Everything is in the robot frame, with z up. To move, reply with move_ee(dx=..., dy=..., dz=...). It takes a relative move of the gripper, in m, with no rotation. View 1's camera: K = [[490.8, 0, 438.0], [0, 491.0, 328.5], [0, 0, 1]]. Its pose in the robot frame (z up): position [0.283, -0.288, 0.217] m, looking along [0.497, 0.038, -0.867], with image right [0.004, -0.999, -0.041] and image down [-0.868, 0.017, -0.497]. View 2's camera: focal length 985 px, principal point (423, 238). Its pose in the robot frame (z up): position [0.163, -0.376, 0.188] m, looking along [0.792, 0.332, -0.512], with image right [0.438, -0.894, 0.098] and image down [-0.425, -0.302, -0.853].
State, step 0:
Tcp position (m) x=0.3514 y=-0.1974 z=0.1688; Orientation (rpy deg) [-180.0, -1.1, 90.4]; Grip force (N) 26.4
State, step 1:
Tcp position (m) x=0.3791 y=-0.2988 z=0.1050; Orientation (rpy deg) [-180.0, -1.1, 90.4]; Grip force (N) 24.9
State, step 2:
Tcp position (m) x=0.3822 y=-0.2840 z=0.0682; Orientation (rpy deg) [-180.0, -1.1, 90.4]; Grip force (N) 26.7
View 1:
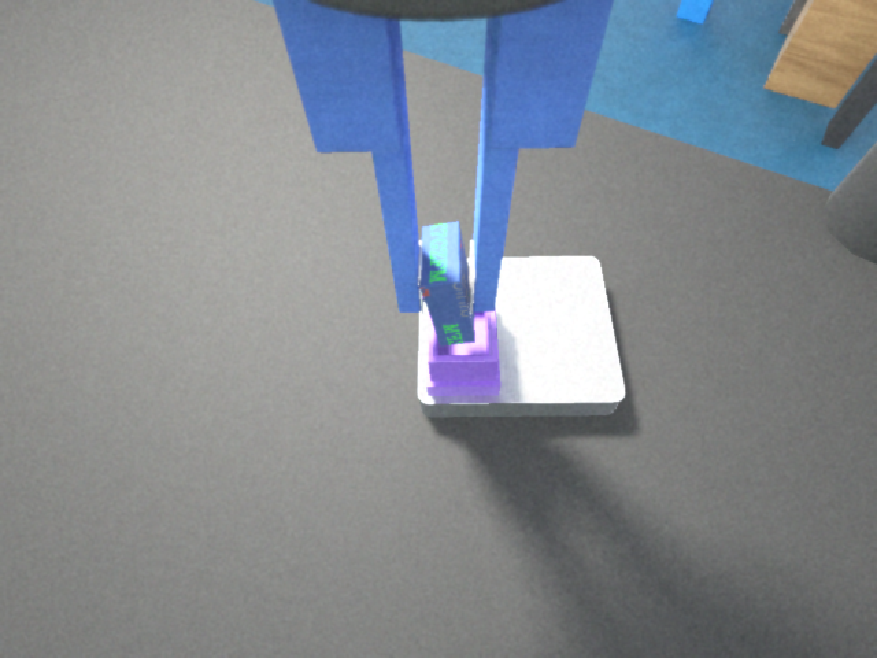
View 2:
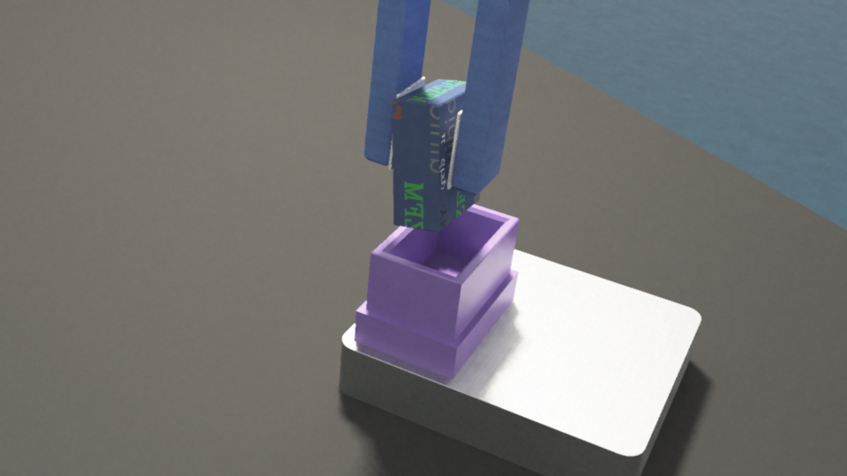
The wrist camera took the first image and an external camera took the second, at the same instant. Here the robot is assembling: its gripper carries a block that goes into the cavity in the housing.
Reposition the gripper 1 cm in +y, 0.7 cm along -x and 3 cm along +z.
move_ee(dx=-0.0070, dy=0.0100, dz=0.0300)
